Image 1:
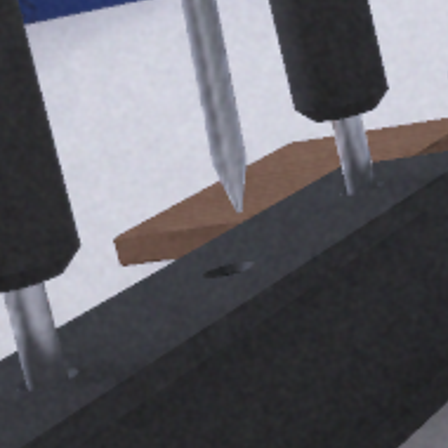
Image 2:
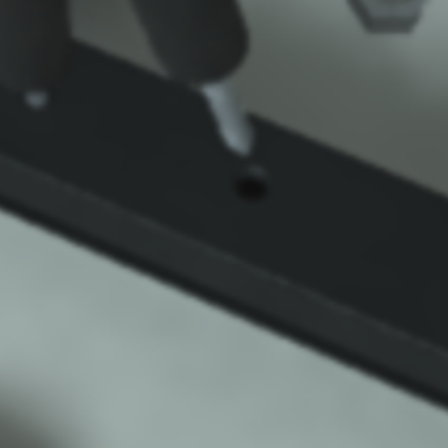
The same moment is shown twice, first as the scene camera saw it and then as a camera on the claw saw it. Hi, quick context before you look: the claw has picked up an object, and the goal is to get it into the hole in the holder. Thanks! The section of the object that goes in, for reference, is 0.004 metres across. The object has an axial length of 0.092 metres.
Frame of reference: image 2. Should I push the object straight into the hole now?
Not yet. Swing the object's back end 12.8° right, pivoting on its tip. Move the object 1.7 mm right and 2.4 mm toward the camera. Then slide it straight in.
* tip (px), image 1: (239, 212)
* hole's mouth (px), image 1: (228, 269)
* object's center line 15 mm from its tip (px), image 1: (214, 84)
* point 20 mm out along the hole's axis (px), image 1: (186, 100)
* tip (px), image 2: (246, 153)
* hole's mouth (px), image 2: (252, 184)
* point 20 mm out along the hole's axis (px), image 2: (261, 132)
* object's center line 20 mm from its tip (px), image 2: (223, 95)
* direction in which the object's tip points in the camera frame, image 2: [0.22, 0.44, 0.87]
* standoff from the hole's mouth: 6.0 mm
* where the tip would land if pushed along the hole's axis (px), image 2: (244, 168)
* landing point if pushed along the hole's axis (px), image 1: (251, 262)
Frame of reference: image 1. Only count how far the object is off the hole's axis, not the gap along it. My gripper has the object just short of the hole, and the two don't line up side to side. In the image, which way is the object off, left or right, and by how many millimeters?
Right, 2.8 mm
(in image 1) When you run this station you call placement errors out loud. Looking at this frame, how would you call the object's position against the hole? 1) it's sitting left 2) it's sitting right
2
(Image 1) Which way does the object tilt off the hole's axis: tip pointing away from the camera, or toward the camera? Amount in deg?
12.5° toward
